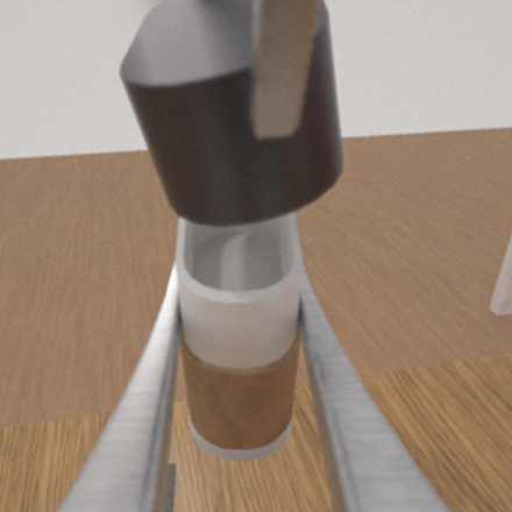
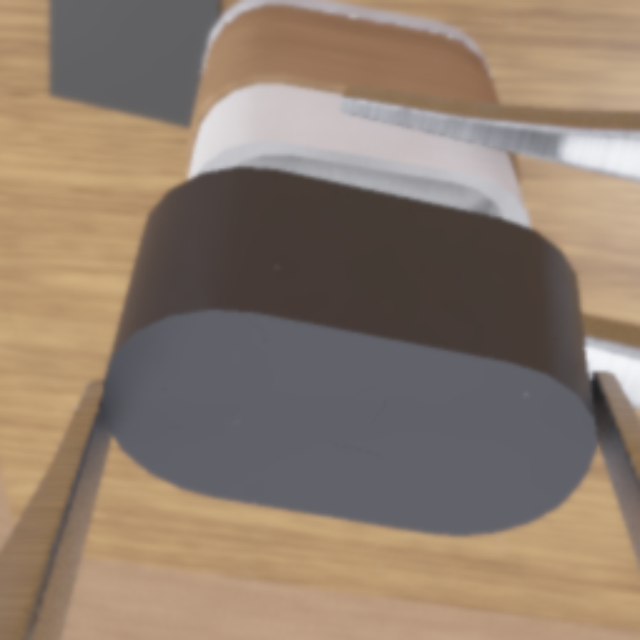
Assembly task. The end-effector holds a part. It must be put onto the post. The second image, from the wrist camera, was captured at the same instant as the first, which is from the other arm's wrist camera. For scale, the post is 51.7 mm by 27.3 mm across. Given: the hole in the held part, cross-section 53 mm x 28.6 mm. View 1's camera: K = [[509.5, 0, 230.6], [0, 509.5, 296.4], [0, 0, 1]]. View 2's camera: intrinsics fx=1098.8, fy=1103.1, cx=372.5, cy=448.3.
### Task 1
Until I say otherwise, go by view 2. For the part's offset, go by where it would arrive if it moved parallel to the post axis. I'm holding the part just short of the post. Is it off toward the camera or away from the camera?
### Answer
It's off toward the camera.
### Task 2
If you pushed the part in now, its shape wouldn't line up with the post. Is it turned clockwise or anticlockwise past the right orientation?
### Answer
It's turned clockwise past it.
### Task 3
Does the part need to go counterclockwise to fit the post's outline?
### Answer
Yes
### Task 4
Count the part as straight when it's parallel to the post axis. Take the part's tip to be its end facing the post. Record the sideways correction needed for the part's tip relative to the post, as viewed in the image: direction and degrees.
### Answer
Left, 5°
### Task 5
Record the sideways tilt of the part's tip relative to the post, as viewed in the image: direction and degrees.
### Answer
Right, 5°
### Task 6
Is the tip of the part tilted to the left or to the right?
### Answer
The tip is tilted to the right.
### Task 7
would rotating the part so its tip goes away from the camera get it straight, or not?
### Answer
yes
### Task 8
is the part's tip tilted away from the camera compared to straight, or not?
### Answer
no
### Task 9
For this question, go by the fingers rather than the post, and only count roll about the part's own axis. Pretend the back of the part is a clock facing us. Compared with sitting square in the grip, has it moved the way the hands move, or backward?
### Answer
It has moved the way the hands move, 13°.
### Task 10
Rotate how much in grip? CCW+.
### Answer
+13°
